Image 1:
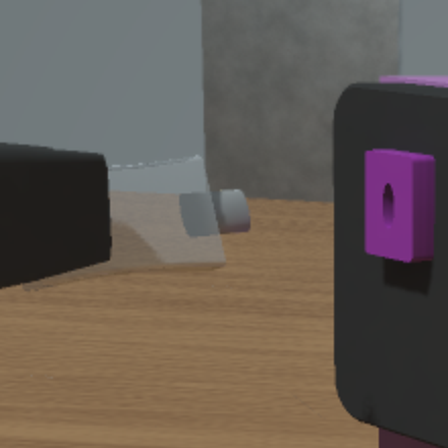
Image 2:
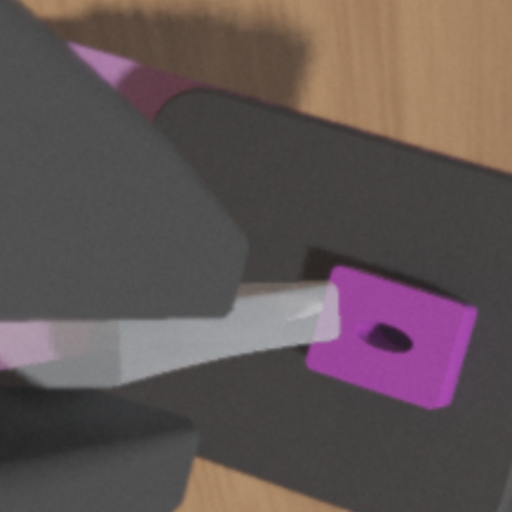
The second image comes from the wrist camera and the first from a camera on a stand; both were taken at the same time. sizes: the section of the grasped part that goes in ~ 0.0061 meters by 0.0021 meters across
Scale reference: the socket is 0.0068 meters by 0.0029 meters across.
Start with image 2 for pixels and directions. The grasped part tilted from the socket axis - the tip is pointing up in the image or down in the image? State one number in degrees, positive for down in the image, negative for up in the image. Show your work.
Tip at [293, 306]
30 mm back along its center line: [53, 341]
If it were straight, that would be at [68, 300]
The difference has a component of 40.8 px down in the image
At about 15.69 px/mm, that's 40.8 / 15.69 = 2.6 mm
Its tail end leans asin(2.6 / 30) = 5° that way, so its tip points up in the image
Answer: -5

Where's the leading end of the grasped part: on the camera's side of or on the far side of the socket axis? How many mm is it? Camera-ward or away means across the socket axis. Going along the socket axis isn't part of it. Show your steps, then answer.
Image 2: tip at [293, 306], socket at [384, 337]
Image 1: tip at [244, 210], socket at [388, 205]
Let g be the gap along the axis, d the offset away from image 2's camera, and s the offset downward in image 2
s ≈ -3.0 mm
In image 2 it looks 7.8 mm out along the axis: 0.39 g + 0.92 d + 0.03 s = 7.8
In image 1 it looks 19.9 mm out along the axis: 0.81 g - 0.09 d - 0.58 s = 19.9
Solving: g = 22.3 mm, d = -0.9 mm
Answer: 0.9 mm to the camera's side

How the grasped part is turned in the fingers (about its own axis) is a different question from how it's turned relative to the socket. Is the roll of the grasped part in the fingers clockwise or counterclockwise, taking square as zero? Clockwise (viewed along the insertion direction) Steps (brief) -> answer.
Across its tip, its midline runs from [292, 294] to [293, 318]
Square in the fingers, that would run from [295, 294] to [290, 317]
So it's rolled about 16° counterclockwise
Answer: counterclockwise

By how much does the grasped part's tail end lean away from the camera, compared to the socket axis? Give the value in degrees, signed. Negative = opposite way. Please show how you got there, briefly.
Tip at [293, 306]
30 mm back along its center line: [53, 341]
If it were straight, that would be at [68, 300]
The difference has a component of 15.8 px away from the camera
At about 14.09 px/mm, that's 15.8 / 14.09 = 1.1 mm
Its tail end leans asin(1.1 / 30) = 2° that way, so its tip points towards the camera
Answer: +2

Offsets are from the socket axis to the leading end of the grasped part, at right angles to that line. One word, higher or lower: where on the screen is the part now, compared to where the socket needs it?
higher

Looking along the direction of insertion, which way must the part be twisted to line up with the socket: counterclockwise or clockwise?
clockwise
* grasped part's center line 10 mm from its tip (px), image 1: [183, 215]
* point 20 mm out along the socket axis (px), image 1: [271, 212]
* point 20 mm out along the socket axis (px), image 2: [295, 339]
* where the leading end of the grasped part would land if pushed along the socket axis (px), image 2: [392, 308]
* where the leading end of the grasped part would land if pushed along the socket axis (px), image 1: [375, 203]

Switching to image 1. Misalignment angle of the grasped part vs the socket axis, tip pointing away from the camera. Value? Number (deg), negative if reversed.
+5

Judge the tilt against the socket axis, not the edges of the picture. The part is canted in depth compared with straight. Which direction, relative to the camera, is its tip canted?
Away from the camera
